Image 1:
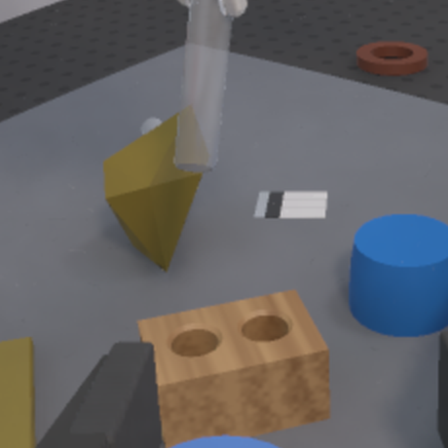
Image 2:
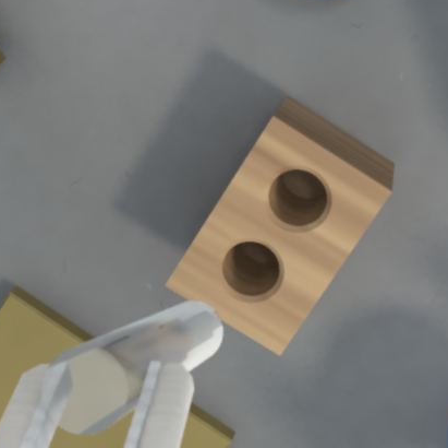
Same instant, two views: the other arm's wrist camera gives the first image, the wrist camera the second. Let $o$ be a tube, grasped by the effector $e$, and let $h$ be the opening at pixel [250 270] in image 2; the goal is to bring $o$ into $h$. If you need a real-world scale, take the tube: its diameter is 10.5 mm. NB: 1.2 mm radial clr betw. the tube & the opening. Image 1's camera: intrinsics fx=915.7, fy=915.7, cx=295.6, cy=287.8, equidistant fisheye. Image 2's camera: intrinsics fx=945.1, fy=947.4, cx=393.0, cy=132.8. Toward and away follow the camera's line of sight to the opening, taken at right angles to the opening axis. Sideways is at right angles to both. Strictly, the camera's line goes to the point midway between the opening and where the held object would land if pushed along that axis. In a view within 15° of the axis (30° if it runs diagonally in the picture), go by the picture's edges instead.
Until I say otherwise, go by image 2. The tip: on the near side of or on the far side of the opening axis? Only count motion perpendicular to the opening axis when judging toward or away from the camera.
near side

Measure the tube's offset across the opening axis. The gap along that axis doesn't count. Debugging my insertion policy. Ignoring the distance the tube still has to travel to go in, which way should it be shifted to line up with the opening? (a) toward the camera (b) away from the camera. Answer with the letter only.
b

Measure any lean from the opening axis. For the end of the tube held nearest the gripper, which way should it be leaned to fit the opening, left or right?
right

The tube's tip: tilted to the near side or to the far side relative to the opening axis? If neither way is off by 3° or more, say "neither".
far side

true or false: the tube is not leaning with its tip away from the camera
false
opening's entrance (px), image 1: (194, 339)
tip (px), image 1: (194, 167)
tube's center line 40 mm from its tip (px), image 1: (211, 7)
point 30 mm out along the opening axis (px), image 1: (182, 244)
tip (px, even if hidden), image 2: (194, 330)
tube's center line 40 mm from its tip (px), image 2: (112, 375)
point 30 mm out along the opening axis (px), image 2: (223, 327)
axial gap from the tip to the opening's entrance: 48 mm
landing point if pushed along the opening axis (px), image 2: (244, 238)
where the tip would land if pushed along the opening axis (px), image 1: (211, 325)

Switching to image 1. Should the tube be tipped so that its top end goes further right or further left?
left

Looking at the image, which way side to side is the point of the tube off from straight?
Left
